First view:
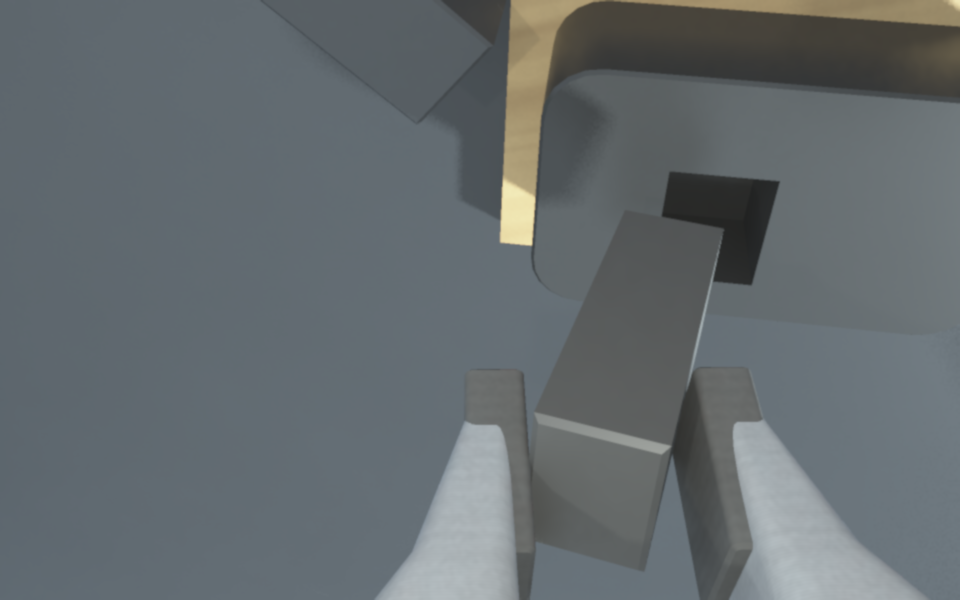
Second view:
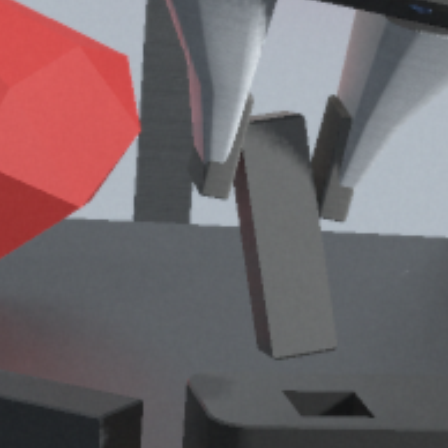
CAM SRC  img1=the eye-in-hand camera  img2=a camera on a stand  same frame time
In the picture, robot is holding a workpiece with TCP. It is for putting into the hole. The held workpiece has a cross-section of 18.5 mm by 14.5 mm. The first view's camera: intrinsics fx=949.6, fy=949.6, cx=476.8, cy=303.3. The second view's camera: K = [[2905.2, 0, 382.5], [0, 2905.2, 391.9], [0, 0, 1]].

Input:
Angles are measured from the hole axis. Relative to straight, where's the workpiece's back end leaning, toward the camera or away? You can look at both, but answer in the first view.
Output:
It's leaning toward the camera.
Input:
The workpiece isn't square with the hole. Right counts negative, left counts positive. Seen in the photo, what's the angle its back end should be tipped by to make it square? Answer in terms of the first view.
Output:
-9°
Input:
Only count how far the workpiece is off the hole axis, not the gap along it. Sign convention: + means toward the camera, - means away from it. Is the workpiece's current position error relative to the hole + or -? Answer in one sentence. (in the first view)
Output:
The error is +.
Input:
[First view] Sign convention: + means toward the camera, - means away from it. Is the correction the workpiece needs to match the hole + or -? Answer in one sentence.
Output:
The correction is -.
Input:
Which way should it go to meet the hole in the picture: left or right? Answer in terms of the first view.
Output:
Right
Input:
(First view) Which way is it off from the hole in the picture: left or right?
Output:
Left
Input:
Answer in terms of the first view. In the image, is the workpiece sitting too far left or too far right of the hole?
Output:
Left
